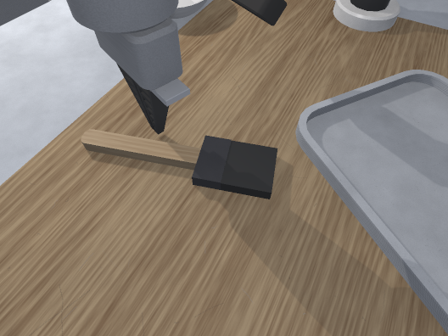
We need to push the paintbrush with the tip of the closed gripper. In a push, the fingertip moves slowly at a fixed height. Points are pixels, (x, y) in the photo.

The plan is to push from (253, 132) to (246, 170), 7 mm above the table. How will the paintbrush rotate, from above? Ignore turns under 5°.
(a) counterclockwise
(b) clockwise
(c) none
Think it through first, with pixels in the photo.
In the photo, it goes mostly down.
The center of mass is at (197, 159).
The push's line passes right of the center of mass.
Pushing down, right of the center of mass, turns it clockwise.
Answer: b
